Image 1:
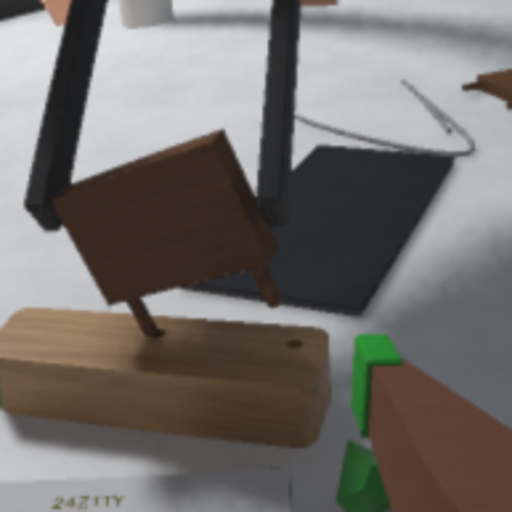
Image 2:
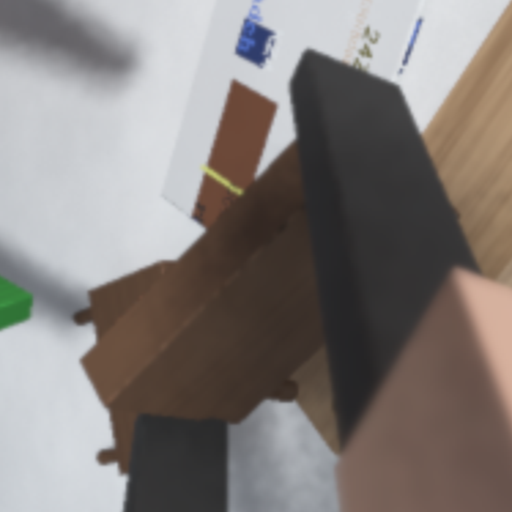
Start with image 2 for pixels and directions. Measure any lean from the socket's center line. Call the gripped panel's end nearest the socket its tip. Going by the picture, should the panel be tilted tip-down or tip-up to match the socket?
tip-up
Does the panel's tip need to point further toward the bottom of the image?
No
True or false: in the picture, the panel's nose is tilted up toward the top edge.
False
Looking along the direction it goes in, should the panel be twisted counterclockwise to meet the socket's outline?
Yes.
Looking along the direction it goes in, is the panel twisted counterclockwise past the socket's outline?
No.
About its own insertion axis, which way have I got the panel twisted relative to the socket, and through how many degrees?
Clockwise, through 2 degrees.
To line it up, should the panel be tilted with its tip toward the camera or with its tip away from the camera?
Tilt it 15° with its tip toward the camera.
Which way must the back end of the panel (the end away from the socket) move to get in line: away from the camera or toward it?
Away from the camera
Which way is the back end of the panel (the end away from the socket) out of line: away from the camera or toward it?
Toward it
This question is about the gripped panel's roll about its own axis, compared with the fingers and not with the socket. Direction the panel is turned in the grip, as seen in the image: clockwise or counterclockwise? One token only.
clockwise
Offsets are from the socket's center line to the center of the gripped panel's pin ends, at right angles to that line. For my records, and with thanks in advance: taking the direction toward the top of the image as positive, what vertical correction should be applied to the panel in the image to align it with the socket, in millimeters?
-3.1 mm
